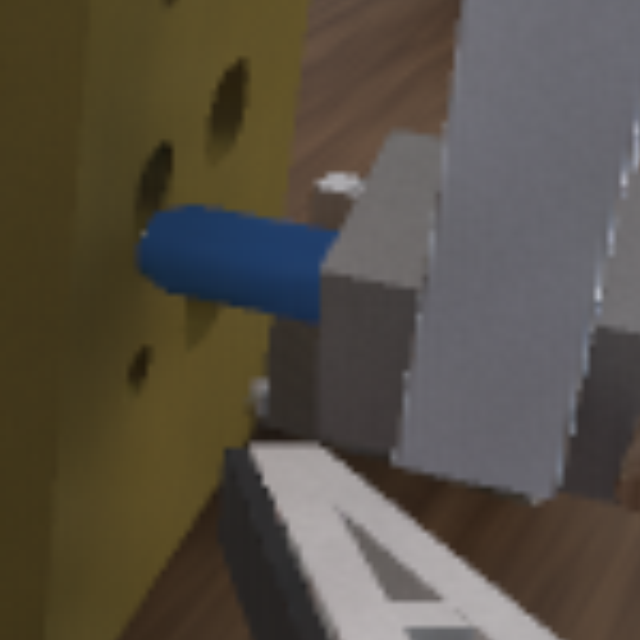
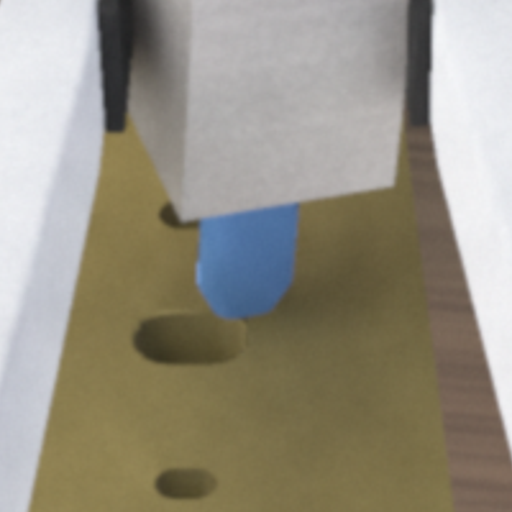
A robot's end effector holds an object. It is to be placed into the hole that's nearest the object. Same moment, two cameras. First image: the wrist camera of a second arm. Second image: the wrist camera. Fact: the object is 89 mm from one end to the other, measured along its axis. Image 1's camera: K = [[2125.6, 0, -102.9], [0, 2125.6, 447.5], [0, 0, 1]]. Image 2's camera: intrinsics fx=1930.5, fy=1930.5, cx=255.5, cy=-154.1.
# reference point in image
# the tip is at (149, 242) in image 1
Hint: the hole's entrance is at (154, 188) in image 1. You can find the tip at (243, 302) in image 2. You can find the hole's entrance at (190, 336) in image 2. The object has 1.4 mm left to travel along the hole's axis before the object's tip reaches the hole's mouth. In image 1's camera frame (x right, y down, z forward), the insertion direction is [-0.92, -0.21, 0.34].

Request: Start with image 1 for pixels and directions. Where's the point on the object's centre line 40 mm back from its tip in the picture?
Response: (609, 333)
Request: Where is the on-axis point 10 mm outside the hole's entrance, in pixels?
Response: (261, 207)
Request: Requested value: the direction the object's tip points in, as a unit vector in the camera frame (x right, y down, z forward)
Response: [-0.89, -0.22, 0.39]
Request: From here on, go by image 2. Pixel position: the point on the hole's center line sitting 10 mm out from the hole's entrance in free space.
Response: (189, 252)
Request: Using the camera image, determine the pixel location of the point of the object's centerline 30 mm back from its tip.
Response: (262, 38)
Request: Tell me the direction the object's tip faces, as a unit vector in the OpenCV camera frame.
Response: [-0.06, 0.89, 0.46]
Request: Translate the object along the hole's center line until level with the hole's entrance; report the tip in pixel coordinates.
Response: (243, 313)
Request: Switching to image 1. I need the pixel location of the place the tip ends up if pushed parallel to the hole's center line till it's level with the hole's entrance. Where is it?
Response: (134, 239)
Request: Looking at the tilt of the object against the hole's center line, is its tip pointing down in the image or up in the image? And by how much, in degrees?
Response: Up, 1°
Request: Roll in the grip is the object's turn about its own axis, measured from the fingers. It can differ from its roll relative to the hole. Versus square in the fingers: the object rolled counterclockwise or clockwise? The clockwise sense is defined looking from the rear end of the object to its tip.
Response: Counterclockwise
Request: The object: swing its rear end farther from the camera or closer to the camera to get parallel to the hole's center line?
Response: Farther
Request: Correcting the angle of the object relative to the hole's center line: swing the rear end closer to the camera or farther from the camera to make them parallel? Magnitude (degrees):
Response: Farther, 3°
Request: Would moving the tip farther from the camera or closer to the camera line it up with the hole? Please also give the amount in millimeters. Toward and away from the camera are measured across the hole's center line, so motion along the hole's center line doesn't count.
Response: Farther, 3.5 mm
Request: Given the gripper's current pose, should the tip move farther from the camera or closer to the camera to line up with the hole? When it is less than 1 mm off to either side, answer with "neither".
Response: Farther
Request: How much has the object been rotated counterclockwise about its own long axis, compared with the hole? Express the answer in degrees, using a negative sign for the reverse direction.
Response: 19
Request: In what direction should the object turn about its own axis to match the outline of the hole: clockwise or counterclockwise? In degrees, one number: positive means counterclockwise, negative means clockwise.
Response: -19
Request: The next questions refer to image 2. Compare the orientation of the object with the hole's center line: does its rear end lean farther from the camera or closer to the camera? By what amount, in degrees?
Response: 0°
